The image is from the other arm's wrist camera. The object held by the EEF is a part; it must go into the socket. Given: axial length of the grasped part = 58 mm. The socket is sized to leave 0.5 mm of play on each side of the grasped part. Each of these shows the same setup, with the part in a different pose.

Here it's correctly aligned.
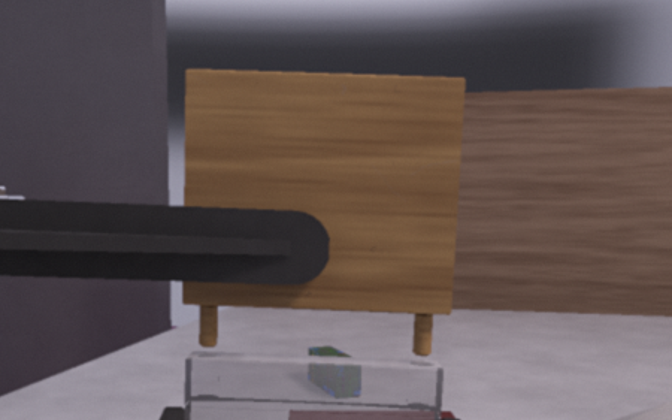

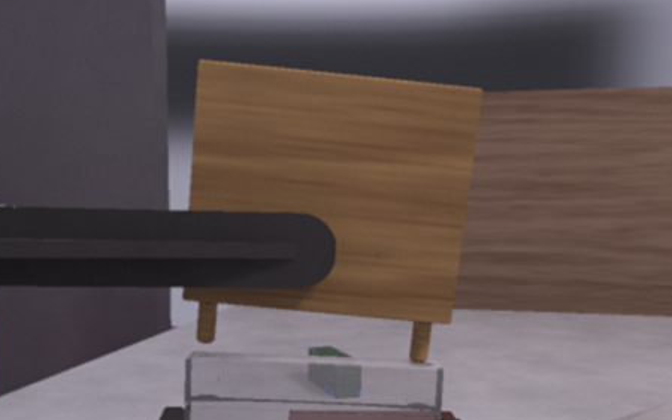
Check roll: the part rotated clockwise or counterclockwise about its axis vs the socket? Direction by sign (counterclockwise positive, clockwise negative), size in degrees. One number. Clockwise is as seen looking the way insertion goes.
2.9
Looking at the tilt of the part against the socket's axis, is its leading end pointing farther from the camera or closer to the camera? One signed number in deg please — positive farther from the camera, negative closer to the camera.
3.6
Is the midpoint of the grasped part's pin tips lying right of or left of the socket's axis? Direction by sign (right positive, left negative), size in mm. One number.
-0.5
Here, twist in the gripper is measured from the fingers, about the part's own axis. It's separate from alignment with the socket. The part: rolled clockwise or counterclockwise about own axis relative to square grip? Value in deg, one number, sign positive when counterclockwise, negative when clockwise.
0.2

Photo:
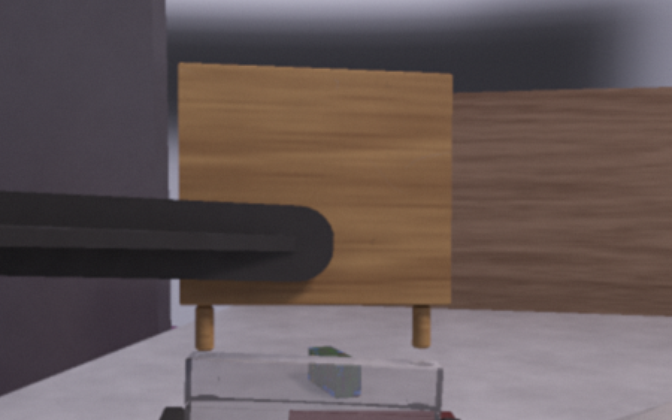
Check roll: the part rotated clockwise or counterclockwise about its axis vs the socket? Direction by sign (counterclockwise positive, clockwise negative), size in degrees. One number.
9.4
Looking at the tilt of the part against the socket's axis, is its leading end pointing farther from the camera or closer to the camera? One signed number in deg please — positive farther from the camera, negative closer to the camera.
-5.2
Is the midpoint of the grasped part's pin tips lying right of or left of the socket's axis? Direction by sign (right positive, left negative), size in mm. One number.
0.1
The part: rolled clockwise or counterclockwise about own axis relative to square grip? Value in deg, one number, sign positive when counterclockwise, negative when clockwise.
-2.0

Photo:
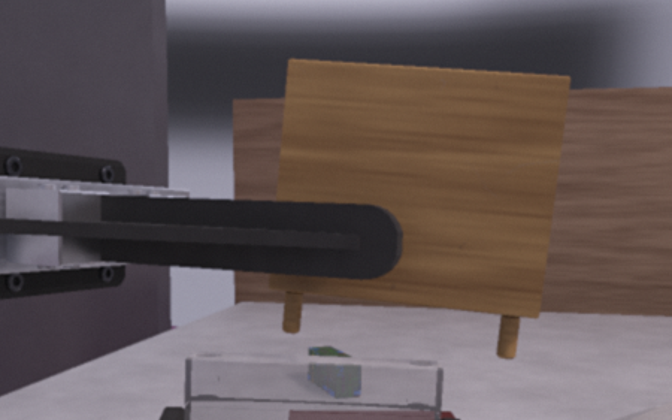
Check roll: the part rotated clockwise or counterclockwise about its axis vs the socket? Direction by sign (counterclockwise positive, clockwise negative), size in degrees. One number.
-8.0
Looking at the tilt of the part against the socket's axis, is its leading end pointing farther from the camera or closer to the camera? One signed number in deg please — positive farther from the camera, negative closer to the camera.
-0.4
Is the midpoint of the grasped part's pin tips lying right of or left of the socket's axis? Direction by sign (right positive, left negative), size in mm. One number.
17.6
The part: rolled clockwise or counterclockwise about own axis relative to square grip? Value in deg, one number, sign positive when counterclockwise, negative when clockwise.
16.5

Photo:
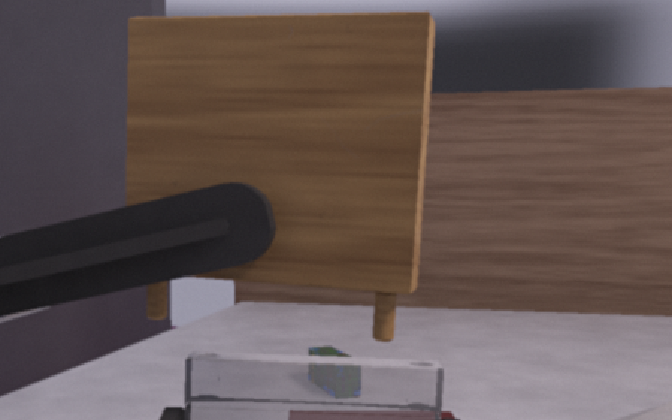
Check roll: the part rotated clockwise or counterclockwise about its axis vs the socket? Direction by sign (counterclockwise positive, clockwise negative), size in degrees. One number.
-14.6
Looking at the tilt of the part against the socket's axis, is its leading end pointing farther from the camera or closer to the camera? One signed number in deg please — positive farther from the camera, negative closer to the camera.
0.9
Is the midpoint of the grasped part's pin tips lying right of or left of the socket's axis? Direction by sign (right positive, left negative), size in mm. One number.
-10.4
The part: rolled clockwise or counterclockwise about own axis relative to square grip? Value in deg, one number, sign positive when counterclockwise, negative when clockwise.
-0.5

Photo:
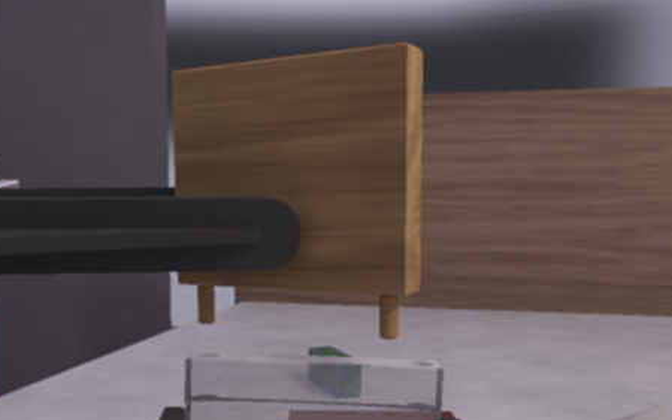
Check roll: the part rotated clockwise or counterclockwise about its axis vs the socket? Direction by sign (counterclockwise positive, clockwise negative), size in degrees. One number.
-28.0
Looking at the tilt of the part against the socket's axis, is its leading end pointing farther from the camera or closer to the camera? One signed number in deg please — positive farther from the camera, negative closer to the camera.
0.0
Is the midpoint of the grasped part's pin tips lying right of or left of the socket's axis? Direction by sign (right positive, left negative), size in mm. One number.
-5.2
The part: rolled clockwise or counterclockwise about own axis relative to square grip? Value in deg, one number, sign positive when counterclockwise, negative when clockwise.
-27.8

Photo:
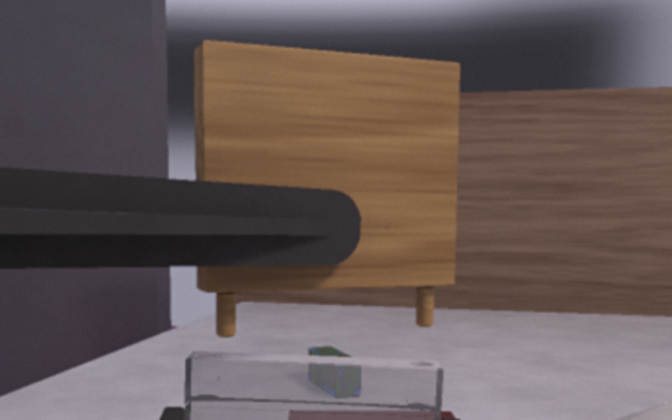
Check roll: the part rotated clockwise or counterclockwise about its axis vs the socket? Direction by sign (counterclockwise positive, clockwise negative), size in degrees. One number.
22.1
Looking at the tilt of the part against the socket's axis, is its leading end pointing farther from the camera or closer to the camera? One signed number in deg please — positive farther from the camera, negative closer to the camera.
-0.9
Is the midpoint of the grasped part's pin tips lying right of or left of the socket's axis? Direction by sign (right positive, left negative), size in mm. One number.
3.2
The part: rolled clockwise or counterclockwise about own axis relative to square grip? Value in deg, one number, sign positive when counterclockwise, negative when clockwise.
-11.1
